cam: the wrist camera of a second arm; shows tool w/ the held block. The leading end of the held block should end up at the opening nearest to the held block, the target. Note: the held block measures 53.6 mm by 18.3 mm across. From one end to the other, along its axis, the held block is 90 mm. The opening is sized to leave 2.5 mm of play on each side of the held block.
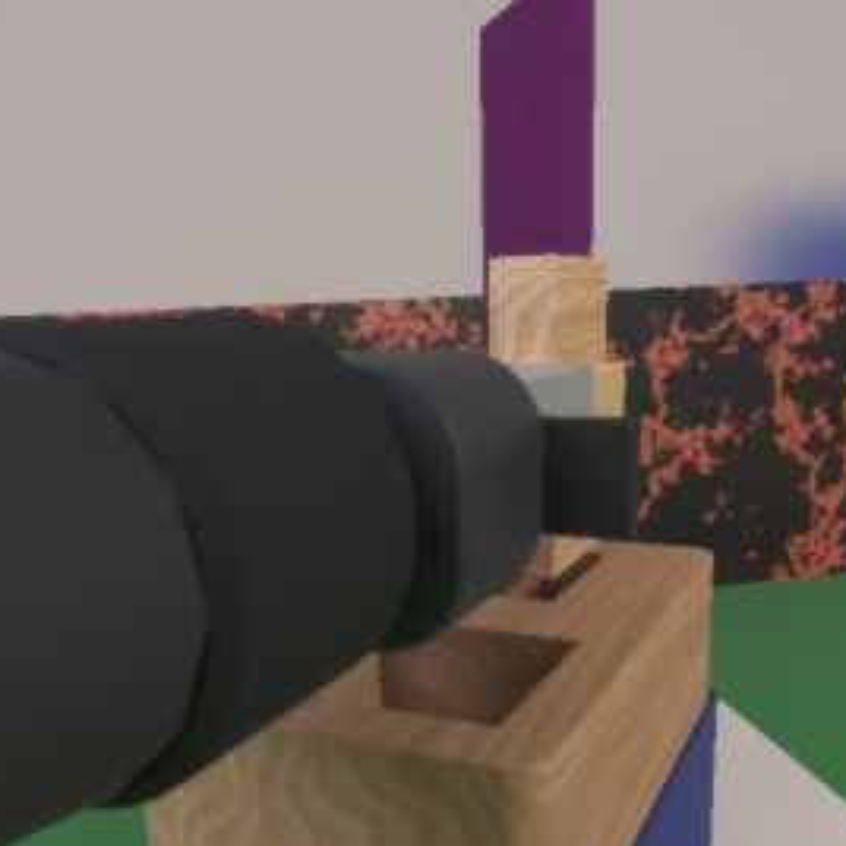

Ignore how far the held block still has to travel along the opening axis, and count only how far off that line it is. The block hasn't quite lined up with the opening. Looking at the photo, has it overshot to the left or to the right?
It has overshot to the right.
